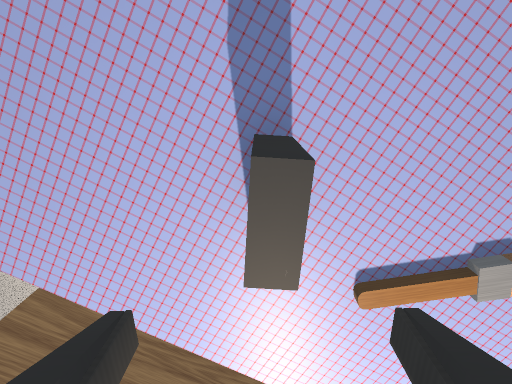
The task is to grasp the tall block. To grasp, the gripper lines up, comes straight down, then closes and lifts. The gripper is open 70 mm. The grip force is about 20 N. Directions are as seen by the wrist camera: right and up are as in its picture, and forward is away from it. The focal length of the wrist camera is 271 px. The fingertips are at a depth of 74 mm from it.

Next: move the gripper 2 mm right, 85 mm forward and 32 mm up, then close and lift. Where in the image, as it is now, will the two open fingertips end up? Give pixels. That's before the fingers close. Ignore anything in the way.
(204, 201) and (323, 199)

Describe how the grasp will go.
It's held firmly, and lifts cleanly.

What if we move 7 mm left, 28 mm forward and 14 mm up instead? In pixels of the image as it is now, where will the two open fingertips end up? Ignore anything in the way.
(149, 252) and (334, 249)

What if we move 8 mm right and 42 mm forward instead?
(198, 278) and (362, 276)
